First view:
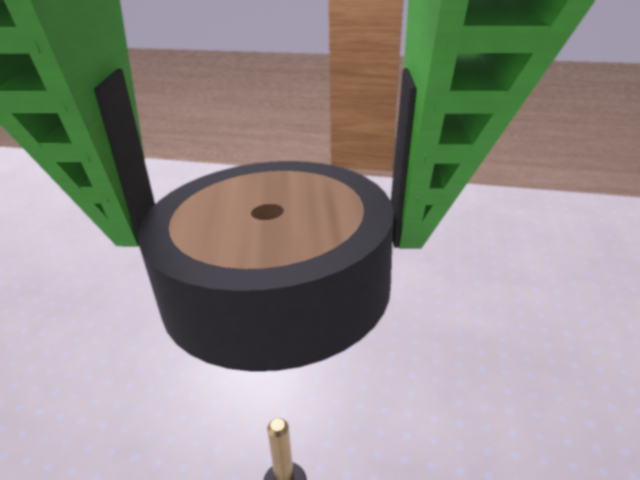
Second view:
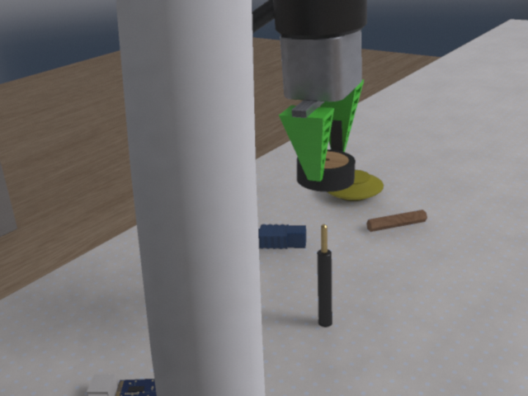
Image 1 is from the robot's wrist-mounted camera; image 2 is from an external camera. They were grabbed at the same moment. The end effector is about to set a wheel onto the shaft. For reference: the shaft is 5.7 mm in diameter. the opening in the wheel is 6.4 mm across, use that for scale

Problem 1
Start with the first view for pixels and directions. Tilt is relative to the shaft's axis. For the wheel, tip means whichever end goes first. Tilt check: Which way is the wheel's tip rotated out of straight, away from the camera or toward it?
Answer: The tip is rotated 2° toward the camera.
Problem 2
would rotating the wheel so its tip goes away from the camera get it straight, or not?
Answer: yes
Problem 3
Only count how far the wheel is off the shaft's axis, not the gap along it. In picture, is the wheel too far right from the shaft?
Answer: Yes
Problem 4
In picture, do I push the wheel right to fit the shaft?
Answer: No
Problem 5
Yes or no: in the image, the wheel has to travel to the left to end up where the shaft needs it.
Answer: Yes
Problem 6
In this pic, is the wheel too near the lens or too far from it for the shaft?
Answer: Too far
